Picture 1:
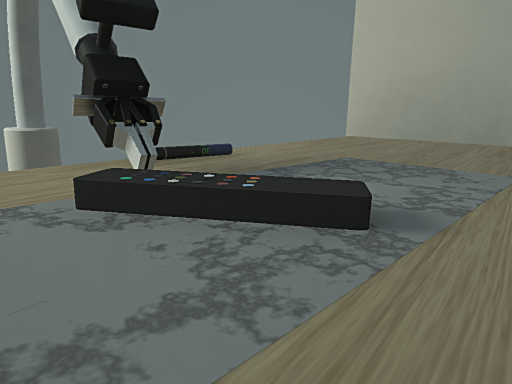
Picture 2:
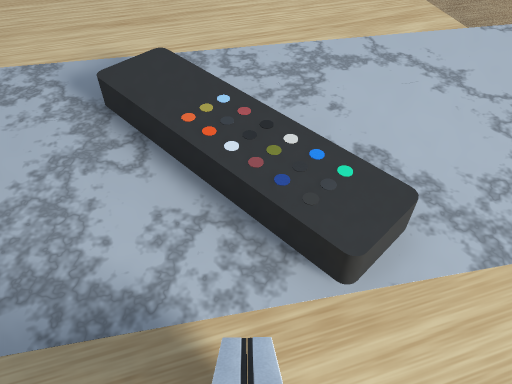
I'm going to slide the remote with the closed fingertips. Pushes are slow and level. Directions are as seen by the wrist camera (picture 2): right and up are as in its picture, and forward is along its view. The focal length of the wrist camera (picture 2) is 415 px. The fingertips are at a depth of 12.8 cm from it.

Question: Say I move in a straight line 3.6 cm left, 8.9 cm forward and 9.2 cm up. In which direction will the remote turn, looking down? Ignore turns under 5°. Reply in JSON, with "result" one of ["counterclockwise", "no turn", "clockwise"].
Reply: {"result": "clockwise"}
